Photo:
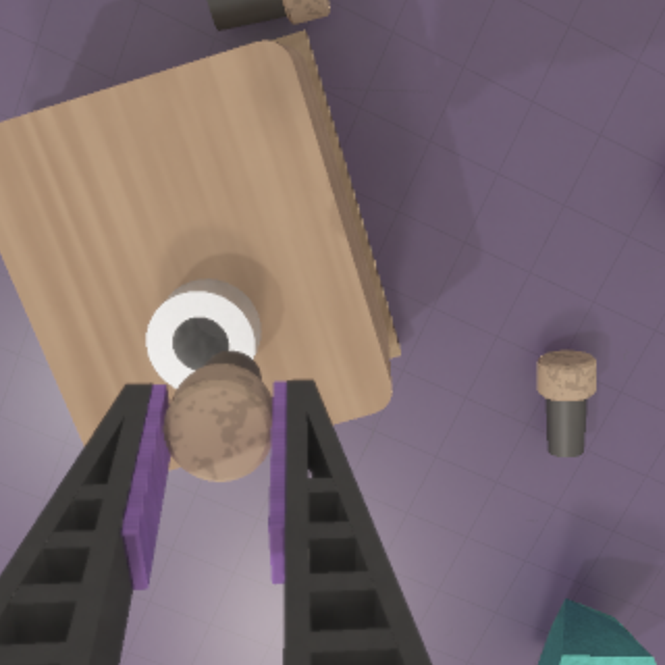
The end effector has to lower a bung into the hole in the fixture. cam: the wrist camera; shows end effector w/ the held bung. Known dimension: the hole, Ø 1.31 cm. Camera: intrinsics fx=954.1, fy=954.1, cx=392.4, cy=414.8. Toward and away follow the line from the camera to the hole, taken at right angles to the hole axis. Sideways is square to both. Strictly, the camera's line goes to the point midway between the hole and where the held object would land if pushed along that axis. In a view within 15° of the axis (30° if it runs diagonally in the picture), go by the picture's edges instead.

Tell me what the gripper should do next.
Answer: Tilt the bung's rear end 3 deg left and 3 deg away from the camera, pivoting on its leading end. Shift the bung 8.9 mm left and 9.2 mm away from the camera. Then slide it straight in.
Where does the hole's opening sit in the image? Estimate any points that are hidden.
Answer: [200, 344]
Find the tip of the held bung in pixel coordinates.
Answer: [231, 379]
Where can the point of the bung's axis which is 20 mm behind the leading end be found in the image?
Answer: [223, 412]
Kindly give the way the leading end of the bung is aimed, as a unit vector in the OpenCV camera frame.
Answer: [-0.09, -0.33, 0.94]
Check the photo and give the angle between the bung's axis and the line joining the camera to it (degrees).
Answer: 17 deg
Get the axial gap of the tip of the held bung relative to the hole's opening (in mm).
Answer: 37.4 mm
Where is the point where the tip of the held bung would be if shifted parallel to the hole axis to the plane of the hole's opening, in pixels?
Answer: [254, 328]
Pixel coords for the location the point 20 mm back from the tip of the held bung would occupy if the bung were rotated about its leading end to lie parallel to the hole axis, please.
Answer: [216, 414]
